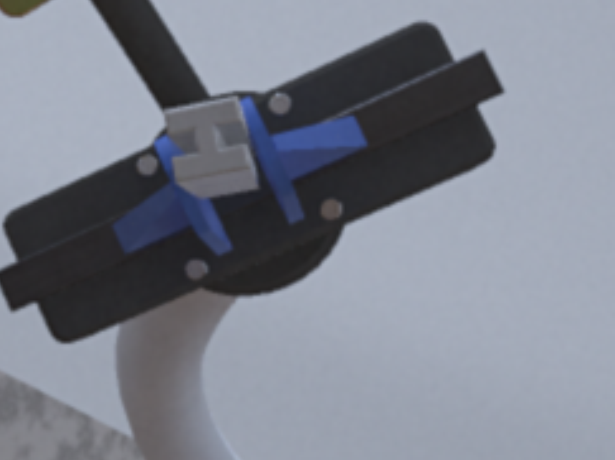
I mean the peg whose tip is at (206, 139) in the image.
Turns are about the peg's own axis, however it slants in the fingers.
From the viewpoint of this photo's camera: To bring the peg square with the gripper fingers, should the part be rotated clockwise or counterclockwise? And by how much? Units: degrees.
14.3° counterclockwise
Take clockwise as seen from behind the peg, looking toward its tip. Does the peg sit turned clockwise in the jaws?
no
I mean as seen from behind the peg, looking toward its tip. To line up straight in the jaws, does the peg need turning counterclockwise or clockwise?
clockwise
